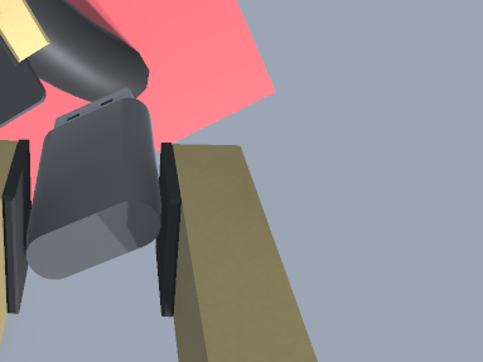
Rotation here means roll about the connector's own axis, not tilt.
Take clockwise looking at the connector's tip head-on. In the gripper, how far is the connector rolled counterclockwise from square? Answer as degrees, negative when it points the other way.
-27
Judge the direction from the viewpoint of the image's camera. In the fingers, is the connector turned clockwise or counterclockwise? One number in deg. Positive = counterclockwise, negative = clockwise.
+27
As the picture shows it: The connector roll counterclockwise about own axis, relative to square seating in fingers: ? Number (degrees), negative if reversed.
+27
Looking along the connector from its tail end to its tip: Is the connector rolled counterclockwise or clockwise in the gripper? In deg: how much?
27 degrees counterclockwise
